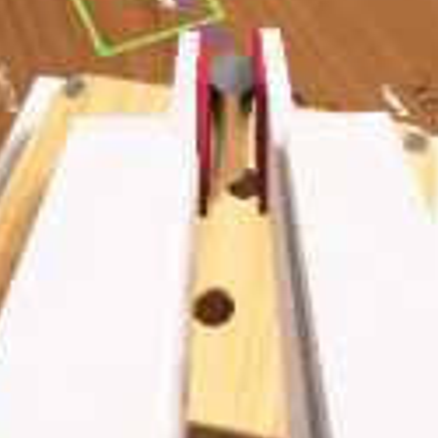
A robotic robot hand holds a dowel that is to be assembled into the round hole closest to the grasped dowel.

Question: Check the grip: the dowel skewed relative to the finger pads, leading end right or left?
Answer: Left

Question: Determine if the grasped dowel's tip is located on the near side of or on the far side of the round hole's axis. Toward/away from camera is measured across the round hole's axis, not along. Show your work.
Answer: Leading end at (227, 165), round hole at (244, 183)
Gap along the axis ≈ 8.6 mm
Pushed straight in, it lands at (228, 190)
Its miss has a component of 6.6 px to the near side
Scale that way ≈ 3.84 px/mm
Offset = 6.6 / 3.84 = 1.7 mm
So: Near side

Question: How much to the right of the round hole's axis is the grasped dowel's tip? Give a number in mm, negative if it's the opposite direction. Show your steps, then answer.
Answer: Leading end at (227, 165), round hole at (244, 183)
Gap along the axis ≈ 8.6 mm
Pushed straight in, it lands at (228, 190)
Its miss has a component of 15.7 px left
Scale that way ≈ 4.64 px/mm
Offset = 15.7 / 4.64 = 3.4 mm
So: -3.4

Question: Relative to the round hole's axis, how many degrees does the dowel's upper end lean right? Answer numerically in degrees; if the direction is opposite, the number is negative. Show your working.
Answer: Leading end at (227, 165)
30 mm back along its center line: (230, 101)
If it were straight, that would be at (225, 64)
The difference has a component of 4.9 px right
At about 5.37 px/mm, that's 4.9 / 5.37 = 0.9 mm
Its upper end leans asin(0.9 / 30) = 2° that way, so its leading end points left
So: 2

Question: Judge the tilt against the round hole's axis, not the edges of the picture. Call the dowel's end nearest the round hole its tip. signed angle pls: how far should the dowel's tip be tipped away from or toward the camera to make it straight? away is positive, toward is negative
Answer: -16°

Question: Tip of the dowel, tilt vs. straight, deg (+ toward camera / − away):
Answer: -16°
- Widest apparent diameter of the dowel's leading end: 38 px
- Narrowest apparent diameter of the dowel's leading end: 36 px
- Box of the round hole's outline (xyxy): [224, 167, 263, 199]
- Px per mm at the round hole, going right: 4.6
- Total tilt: 16°
